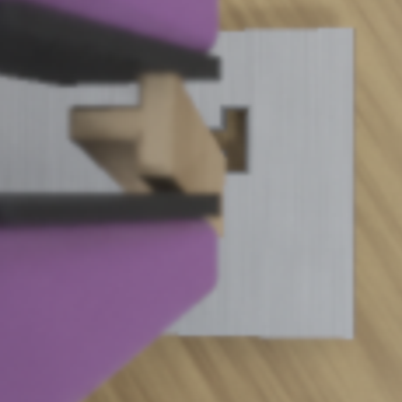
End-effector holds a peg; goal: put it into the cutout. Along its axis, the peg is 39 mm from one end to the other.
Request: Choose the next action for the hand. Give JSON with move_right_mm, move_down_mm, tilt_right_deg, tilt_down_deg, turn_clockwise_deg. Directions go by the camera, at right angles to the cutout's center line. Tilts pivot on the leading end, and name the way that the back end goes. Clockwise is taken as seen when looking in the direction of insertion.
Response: {"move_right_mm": -2.1, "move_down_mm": -9.4, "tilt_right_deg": -1, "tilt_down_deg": 8, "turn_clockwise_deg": 0}
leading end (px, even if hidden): [185, 198]
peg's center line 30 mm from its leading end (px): [138, 143]
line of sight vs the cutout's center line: 8°
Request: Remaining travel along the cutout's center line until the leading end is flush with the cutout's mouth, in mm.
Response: Unclear when looking along the axis: roughly 34 to 54 mm. A side view would settle it.
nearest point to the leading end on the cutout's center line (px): [166, 114]
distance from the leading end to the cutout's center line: 9.7 mm
